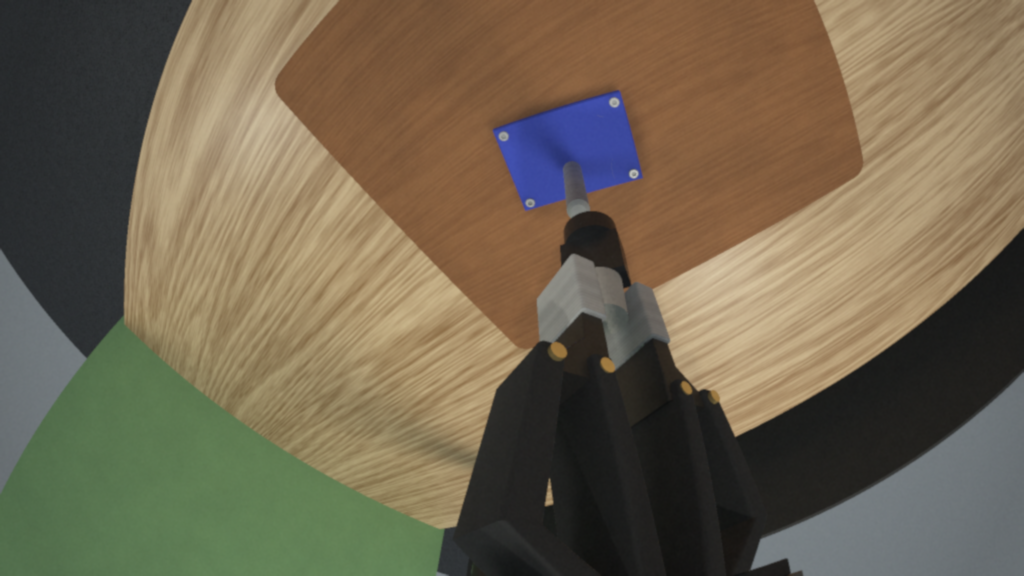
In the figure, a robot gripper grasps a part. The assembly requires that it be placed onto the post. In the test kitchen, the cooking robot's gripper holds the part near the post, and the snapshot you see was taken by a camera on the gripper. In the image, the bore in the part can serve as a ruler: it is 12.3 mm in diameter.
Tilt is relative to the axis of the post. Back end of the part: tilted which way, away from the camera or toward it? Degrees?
Away from the camera, 11°
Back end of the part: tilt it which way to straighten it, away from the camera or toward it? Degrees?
Toward the camera, 11°
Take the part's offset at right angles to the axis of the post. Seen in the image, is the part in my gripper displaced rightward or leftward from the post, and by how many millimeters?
Rightward, 4 mm
